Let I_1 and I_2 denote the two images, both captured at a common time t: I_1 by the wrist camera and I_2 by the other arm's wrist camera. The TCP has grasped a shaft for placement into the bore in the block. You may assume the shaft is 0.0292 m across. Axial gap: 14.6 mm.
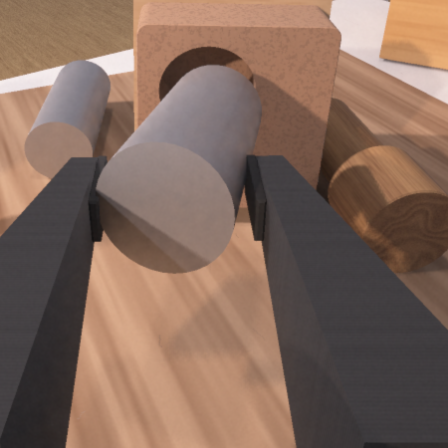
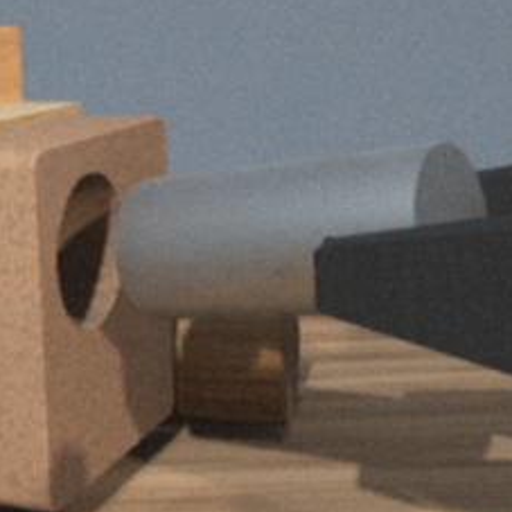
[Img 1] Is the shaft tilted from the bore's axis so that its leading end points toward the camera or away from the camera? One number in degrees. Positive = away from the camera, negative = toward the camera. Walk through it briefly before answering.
Leading end at (215, 109)
50 mm back along its center line: (178, 179)
If it were straight, that would be at (231, 216)
The difference has a component of 36.4 px toward the camera
At about 3.56 px/mm, that's 36.4 / 3.56 = 10.2 mm
Its rear end leans asin(10.2 / 50) = 12° that way, so its leading end points away from the camera
So: 12

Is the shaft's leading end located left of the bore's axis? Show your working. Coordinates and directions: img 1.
Leading end at (215, 109), bore at (207, 91)
Gap along the axis ≈ 14.6 mm
Pushed straight in, it lands at (211, 88)
Its miss has a component of 5.1 px right
Scale that way ≈ 2.94 px/mm
Offset = 5.1 / 2.94 = 1.7 mm
So: no

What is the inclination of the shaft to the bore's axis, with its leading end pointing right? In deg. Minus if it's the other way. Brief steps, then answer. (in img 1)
Leading end at (215, 109)
50 mm back along its center line: (178, 179)
If it were straight, that would be at (231, 216)
The difference has a component of 47.1 px left
At about 4.39 px/mm, that's 47.1 / 4.39 = 10.7 mm
Its rear end leans asin(10.7 / 50) = 12° that way, so its leading end points right
So: 12

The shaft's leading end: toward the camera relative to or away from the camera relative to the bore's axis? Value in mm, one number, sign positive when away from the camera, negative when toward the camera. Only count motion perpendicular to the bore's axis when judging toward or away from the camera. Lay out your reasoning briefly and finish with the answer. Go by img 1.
Img 1: leading end at (215, 109), bore at (207, 91)
Img 2: leading end at (159, 248), bore at (92, 250)
Let g be the gap along the axis, d the offset away from img 1's camera, and s the offset to the right in img 1
s ≈ 1.7 mm
In img 1 it looks 6.1 mm out along the axis: 0.46 g + 0.89 d - 0.01 s = 6.1
In img 2 it looks 13.8 mm out along the axis: 0.9 g + 0.17 d + 0.39 s = 13.8
Solving: g = 14.7 mm, d = -0.7 mm
So: -0.7

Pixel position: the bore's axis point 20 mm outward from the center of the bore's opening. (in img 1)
(211, 120)

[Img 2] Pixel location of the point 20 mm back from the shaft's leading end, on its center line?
(240, 242)

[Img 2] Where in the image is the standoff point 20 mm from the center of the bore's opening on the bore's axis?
(181, 256)

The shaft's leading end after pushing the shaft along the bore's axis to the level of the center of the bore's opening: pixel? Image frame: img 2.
(95, 245)

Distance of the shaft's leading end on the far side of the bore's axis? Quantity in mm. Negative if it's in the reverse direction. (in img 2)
1.4
